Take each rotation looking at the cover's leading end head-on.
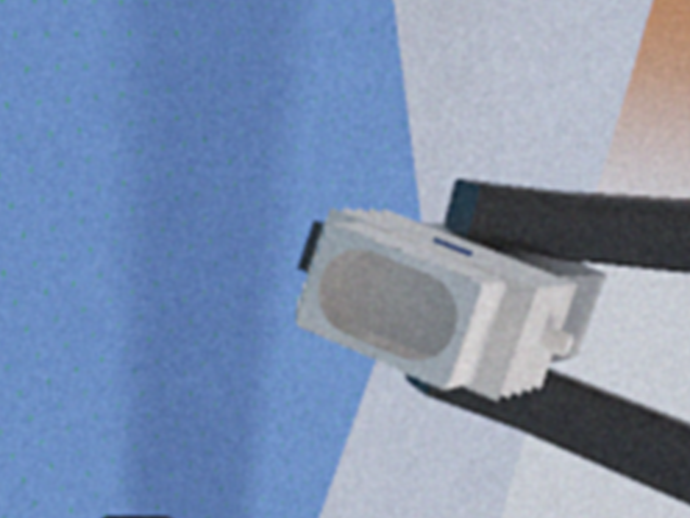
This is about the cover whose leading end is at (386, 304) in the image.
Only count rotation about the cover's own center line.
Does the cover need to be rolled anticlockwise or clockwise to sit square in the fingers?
Anticlockwise
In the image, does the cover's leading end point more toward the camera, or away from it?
Toward
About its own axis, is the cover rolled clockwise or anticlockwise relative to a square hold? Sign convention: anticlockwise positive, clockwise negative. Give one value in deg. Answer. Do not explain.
-6.0
